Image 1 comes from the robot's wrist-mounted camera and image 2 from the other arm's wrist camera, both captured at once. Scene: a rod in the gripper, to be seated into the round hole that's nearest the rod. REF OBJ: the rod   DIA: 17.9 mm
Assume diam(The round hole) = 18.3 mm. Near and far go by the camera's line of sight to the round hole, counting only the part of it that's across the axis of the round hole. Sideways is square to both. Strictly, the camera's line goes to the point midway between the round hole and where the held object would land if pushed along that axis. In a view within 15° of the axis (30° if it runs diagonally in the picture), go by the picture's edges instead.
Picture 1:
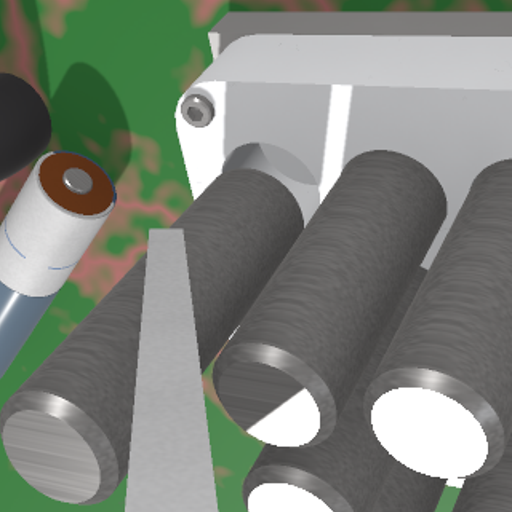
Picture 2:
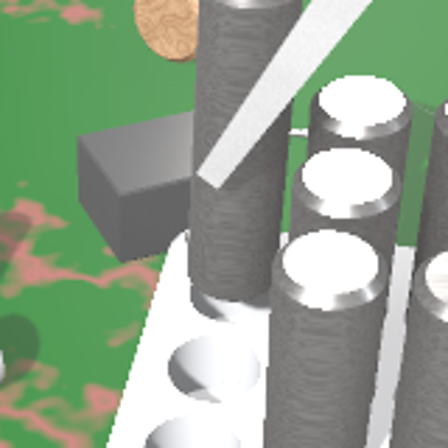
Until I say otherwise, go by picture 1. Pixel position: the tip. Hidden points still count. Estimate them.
x=257, y=210
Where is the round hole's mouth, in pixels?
x=269, y=188
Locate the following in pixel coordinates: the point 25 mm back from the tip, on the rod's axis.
x=192, y=288
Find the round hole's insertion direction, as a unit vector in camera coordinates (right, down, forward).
[0.46, -0.52, 0.72]
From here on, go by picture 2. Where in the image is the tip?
x=231, y=279
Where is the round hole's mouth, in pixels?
x=233, y=292
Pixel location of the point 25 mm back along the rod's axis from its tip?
x=238, y=175
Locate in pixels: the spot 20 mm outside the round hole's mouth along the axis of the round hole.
x=235, y=217
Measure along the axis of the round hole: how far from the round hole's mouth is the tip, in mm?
4.9 mm
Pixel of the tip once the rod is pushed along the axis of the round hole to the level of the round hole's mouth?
x=230, y=297
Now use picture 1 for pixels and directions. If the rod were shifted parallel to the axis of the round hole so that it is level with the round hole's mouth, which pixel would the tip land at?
x=269, y=195
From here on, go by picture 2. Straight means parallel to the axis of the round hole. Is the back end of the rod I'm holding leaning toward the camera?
No.
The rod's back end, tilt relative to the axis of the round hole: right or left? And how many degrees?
2 degrees right
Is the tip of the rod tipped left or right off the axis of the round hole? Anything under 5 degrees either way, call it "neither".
neither
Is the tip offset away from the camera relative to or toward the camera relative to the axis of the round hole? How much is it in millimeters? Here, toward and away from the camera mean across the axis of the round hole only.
1.3 mm toward
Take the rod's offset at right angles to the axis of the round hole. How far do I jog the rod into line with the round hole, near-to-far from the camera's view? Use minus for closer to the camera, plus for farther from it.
+1.3 mm
